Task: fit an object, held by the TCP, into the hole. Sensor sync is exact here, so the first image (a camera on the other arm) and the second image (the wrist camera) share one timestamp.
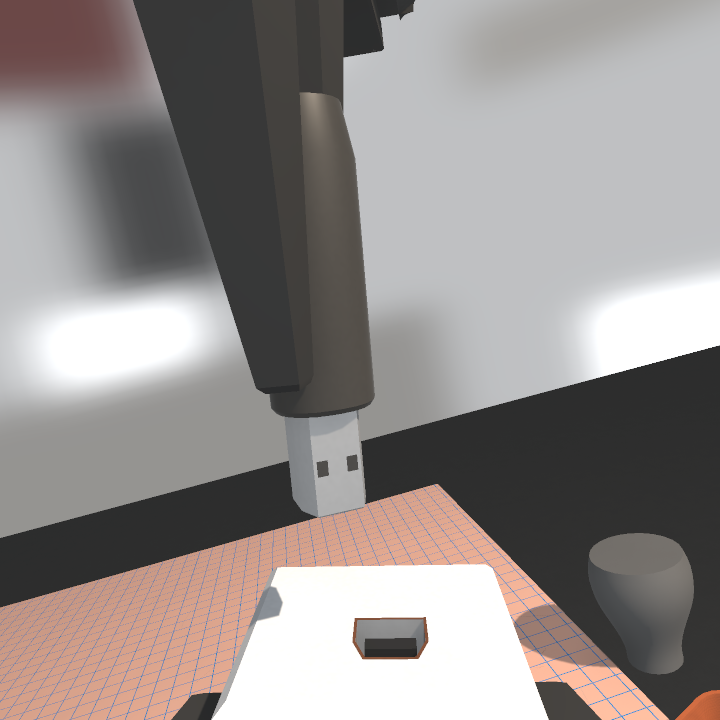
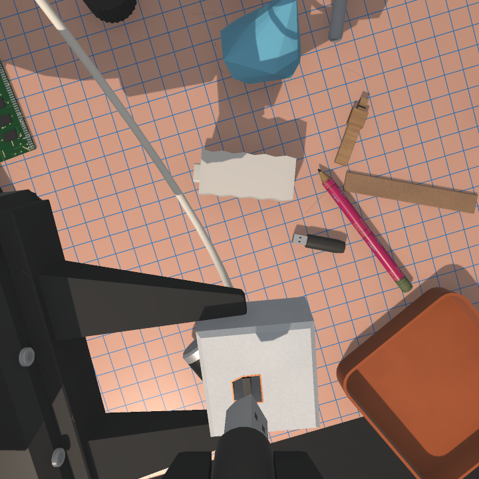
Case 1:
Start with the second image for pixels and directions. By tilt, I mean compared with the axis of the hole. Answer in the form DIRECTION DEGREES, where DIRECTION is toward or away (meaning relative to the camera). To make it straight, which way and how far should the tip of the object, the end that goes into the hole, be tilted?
toward 3
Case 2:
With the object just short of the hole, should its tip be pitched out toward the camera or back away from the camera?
Out toward the camera
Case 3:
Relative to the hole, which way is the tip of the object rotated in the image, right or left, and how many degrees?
Right, 2 degrees
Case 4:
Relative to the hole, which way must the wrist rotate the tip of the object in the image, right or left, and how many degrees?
Left, 2 degrees
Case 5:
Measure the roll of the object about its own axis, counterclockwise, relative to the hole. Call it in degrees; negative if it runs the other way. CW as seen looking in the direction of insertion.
22
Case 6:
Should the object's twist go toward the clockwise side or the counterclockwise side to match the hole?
clockwise
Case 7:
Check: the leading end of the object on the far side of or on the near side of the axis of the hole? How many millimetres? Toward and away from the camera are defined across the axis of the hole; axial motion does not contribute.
6 mm to the near side
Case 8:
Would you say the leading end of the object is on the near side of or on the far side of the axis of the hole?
Near side
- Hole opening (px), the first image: (390, 637)
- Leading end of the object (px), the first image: (332, 503)
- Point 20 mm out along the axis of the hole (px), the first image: (386, 480)
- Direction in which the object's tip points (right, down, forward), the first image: [0.08, 0.99, 0.14]
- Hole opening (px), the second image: (247, 389)
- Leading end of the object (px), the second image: (245, 412)
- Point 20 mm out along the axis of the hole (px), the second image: (248, 444)
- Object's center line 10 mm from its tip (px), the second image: (244, 443)
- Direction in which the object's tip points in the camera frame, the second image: [0.02, -0.22, 0.98]
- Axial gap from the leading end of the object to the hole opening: 17 mm
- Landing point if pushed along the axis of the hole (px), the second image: (245, 369)
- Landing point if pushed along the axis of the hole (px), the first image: (337, 637)
